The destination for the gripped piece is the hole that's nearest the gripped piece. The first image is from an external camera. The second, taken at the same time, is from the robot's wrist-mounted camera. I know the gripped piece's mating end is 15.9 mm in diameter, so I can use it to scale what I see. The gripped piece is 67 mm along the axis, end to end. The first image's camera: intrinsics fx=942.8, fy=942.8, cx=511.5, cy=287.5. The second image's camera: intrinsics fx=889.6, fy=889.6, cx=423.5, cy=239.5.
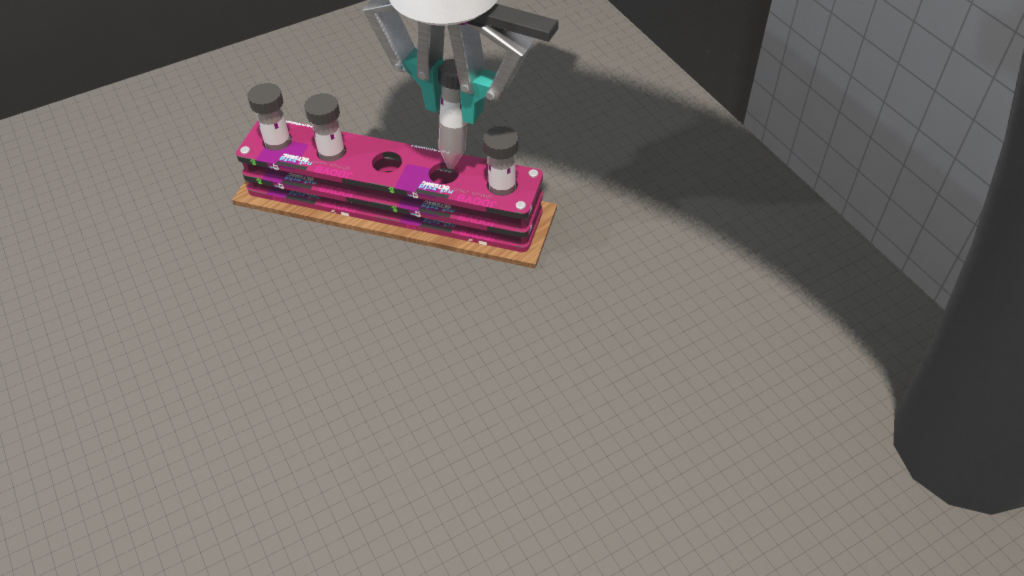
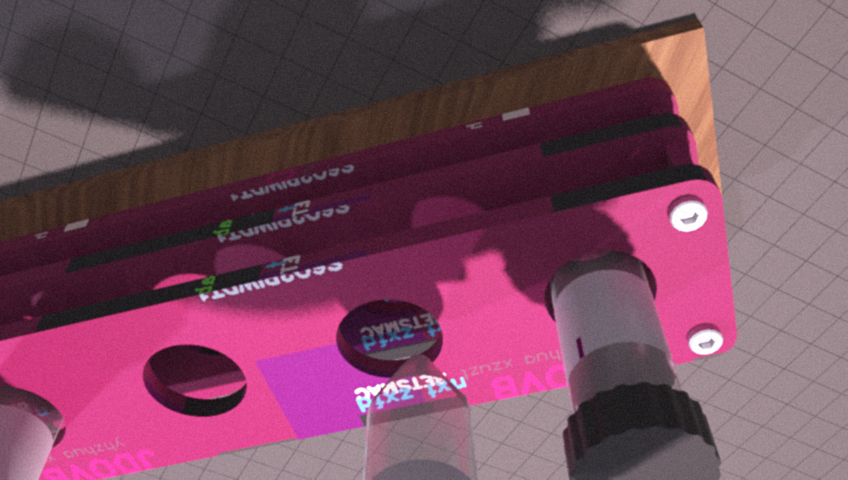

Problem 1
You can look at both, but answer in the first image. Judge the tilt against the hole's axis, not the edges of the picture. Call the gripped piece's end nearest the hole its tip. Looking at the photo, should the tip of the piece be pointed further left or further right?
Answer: It should be pointed further right.

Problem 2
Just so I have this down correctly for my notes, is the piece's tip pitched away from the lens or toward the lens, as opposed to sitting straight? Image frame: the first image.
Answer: Toward

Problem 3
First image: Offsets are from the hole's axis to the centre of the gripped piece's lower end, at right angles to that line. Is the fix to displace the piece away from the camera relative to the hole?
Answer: Yes

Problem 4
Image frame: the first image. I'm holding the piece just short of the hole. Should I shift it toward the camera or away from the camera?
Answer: I should shift it away from the camera.

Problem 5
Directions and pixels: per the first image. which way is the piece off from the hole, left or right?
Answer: right

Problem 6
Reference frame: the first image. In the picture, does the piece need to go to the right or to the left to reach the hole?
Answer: It needs to go to the left.
